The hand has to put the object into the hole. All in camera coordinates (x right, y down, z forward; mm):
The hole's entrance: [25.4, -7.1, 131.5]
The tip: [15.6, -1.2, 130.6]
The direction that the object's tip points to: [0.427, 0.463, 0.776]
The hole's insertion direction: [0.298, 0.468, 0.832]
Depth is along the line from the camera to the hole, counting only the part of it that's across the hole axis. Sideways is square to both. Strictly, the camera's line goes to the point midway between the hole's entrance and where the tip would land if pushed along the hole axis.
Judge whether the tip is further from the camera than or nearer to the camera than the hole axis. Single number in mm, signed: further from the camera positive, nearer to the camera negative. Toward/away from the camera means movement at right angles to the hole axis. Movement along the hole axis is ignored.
-3.6

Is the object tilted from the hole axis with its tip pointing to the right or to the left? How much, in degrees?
8° right

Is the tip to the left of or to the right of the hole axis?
left

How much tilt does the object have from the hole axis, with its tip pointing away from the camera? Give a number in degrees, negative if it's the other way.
-3
